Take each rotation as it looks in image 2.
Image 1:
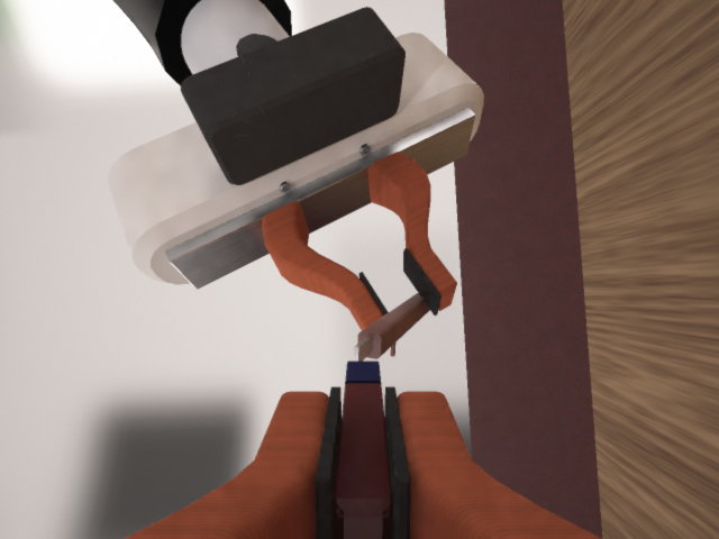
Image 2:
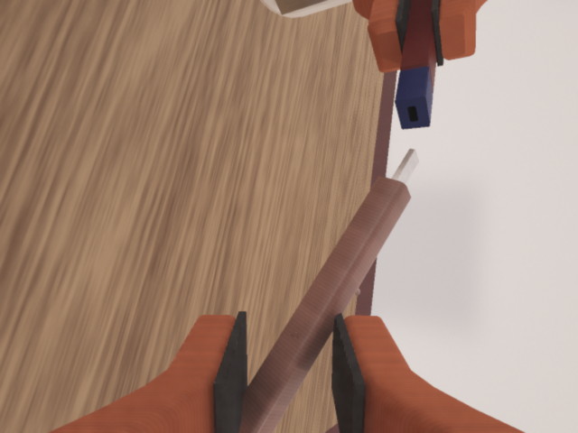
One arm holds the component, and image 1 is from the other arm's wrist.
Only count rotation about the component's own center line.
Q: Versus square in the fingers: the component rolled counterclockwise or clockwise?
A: Counterclockwise

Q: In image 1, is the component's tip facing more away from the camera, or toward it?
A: Toward
